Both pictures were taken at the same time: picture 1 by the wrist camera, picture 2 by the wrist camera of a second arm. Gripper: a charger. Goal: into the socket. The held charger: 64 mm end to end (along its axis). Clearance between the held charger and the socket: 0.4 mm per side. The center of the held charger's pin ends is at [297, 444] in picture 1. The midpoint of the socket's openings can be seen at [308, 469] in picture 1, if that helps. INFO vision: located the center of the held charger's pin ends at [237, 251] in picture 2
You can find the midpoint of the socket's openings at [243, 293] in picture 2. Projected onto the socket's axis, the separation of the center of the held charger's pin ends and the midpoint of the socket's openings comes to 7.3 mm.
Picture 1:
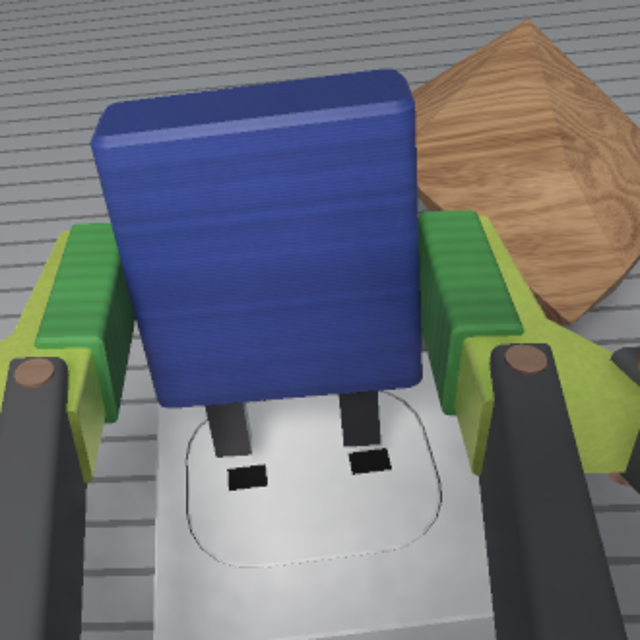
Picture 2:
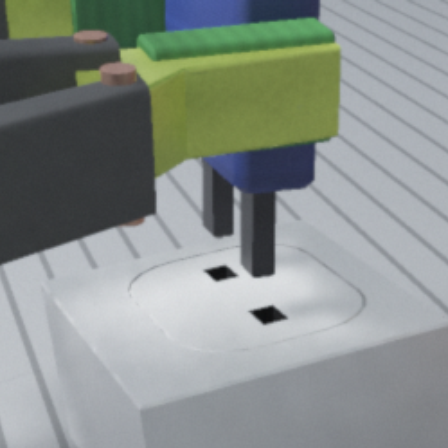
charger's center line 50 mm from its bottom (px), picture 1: [261, 193]
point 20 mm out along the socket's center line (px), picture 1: [298, 395]
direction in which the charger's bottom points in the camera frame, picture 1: [0.14, 0.83, 0.54]
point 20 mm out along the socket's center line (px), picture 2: [232, 182]
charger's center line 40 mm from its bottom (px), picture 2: [237, 5]
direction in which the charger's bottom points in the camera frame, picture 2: [-0.01, 0.85, 0.52]
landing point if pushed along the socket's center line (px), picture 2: [241, 290]
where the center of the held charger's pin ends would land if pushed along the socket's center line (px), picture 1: [301, 470]

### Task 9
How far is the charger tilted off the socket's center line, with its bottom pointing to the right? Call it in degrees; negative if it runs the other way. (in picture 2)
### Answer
-5.8

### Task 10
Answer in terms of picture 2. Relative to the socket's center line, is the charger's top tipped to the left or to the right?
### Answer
right

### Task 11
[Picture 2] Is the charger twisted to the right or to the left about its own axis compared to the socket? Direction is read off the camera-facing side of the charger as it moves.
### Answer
left

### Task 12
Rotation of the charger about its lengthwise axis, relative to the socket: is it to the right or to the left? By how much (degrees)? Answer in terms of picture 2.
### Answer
left, 4.1°

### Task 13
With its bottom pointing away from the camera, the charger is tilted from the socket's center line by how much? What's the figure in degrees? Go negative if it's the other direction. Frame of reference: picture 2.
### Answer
-2.3

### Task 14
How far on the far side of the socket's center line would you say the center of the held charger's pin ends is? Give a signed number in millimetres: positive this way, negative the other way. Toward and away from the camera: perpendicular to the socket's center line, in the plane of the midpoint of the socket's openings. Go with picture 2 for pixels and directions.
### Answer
1.2

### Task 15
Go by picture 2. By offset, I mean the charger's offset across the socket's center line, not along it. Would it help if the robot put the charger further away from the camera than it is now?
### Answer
No

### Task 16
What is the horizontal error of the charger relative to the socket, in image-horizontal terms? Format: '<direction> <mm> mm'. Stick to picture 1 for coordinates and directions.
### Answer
left 1.3 mm

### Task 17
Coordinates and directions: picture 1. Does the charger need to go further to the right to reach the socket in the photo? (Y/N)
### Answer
Y

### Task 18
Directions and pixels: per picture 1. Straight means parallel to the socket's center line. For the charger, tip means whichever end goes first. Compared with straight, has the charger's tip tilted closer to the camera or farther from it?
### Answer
Closer to the camera.

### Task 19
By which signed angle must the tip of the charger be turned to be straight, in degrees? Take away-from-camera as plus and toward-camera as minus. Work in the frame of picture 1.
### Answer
+6.2°
